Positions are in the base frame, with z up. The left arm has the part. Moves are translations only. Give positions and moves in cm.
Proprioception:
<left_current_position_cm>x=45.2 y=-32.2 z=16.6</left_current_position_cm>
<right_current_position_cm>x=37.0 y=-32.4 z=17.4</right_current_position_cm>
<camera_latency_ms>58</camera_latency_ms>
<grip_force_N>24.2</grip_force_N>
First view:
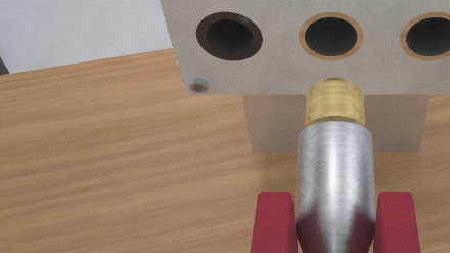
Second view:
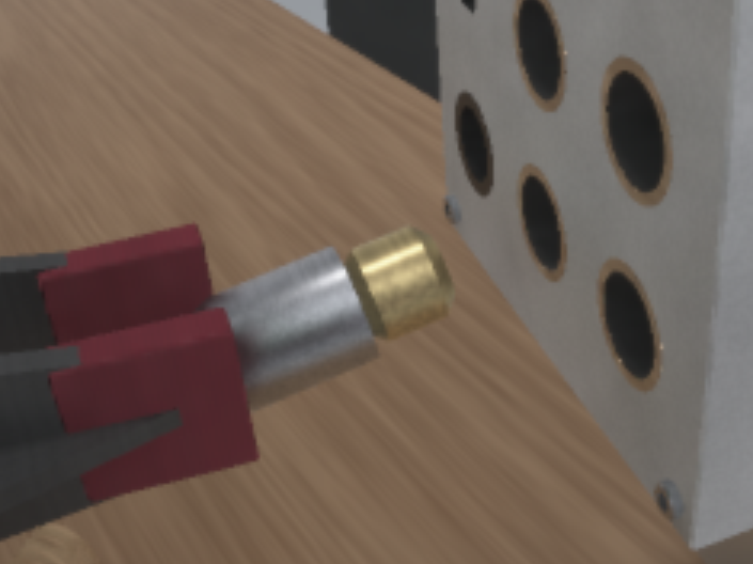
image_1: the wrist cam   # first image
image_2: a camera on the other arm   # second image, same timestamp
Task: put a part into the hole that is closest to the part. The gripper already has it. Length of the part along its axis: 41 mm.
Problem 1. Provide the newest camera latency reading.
58 ms
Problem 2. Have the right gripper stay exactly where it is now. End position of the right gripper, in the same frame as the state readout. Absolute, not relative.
x=37.0 y=-32.4 z=17.4
